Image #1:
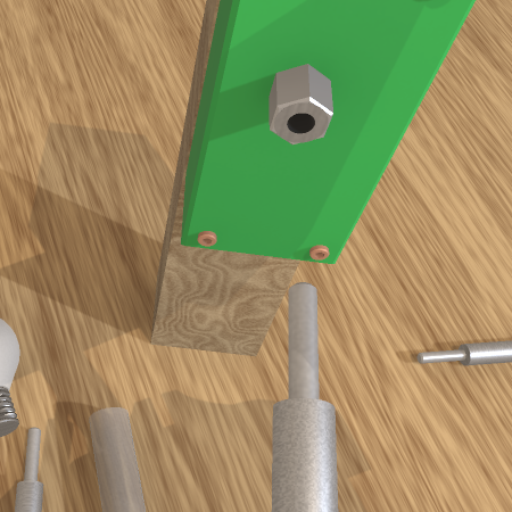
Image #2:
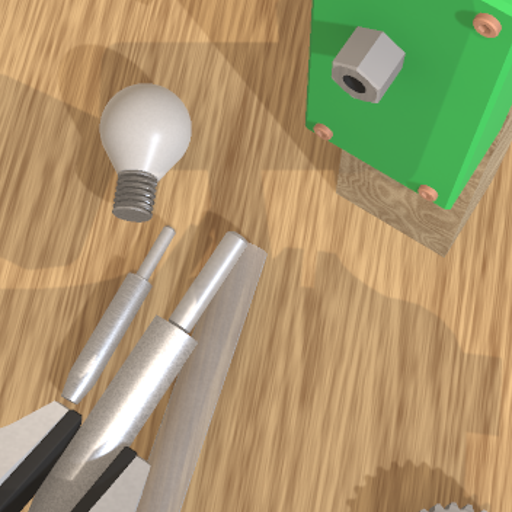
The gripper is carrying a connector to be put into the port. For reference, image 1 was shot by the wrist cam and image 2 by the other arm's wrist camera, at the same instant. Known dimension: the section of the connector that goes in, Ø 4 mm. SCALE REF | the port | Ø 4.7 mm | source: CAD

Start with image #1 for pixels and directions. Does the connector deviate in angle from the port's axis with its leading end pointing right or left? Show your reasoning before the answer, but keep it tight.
Leading end at [302, 286]
30 mm back along its center line: [304, 502]
If it were straight, that would be at [311, 495]
The difference has a component of 7.6 px left
At about 8.41 px/mm, that's 7.6 / 8.41 = 0.9 mm
Its tail end leans asin(0.9 / 30) = 2° that way, so its leading end points right
=> Right
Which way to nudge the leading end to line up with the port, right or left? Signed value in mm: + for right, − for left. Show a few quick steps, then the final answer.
Leading end at [302, 286], port at [301, 123]
Gap along the axis ≈ 34.1 mm
Pushed straight in, it lands at [295, 119]
Its miss has a component of 5.4 px left
Scale that way ≈ 6.01 px/mm
Offset = 5.4 / 6.01 = 0.9 mm
=> 0.9
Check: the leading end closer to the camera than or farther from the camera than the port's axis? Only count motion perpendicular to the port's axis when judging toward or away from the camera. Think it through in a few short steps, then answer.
Image #1: leading end at [302, 286], port at [301, 123]
Image #2: leading end at [239, 235], port at [354, 84]
Let g be the gap along the axis, d the offset away from image #1's camera, and s the offset to the right in image #1
s ≈ -0.9 mm
In image #1 it looks 22.8 mm out along the axis: 0.69 g + 0.73 d = 22.8
In image #2 it looks 30.7 mm out along the axis: 0.91 g + 0.37 d - 0.21 s = 30.7
Solving: g = 33.8 mm, d = -0.7 mm
=> Closer
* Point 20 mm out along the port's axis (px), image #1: [305, 214]
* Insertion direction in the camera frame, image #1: [0.07, -0.83, 0.56]
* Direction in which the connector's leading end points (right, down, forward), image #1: [0.08, -0.88, 0.47]
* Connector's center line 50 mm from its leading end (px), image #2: [59, 505]
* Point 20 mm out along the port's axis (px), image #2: [291, 173]
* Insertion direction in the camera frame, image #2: [0.54, -0.78, 0.32]
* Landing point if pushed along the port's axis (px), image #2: [348, 79]
